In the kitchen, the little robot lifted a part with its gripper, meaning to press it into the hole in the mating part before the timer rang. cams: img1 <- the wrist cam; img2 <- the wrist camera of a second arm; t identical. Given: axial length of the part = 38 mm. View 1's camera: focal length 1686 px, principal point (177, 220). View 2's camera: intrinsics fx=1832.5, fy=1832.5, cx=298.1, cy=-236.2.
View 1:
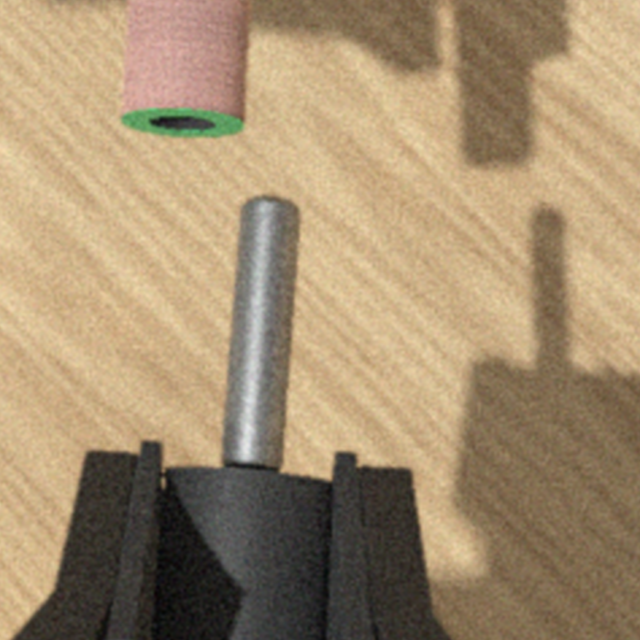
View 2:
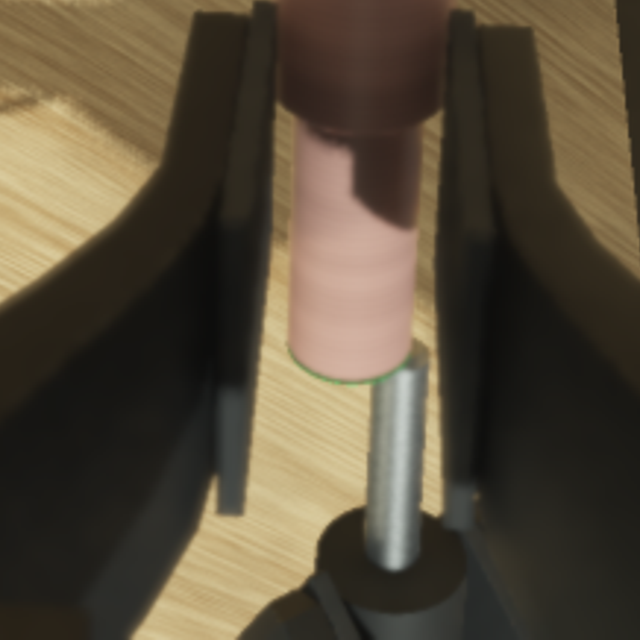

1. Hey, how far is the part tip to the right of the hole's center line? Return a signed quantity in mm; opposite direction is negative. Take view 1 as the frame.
6.1
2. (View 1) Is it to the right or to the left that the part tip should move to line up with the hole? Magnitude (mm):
left, 6.1 mm
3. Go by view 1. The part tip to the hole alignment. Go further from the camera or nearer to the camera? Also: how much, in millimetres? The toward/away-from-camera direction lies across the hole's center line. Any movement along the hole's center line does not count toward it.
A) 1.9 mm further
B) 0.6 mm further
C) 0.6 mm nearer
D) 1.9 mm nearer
D
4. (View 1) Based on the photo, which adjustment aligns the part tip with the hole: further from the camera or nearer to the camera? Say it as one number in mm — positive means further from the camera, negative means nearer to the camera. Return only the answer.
-1.9
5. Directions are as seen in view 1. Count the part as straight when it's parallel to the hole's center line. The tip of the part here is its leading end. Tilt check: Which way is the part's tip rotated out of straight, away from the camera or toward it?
The tip is rotated 2.5° away from the camera.
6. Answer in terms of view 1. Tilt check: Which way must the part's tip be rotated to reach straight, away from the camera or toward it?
The tip must be rotated 2.5° toward the camera.
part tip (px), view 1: (271, 200)
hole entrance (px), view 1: (182, 123)
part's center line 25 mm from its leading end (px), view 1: (241, 588)
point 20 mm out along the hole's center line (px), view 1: (164, 431)
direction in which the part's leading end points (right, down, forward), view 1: [0.09, -0.97, 0.22]
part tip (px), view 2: (401, 345)
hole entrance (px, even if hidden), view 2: (348, 341)
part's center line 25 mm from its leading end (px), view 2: (387, 633)
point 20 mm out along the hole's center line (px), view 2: (338, 575)
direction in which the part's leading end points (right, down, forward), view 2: [0.02, -0.95, -0.33]
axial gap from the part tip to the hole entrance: 4.4 mm
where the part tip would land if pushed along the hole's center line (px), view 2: (404, 293)
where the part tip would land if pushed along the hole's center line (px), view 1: (274, 134)
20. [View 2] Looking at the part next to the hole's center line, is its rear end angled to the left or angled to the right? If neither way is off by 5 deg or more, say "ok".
ok
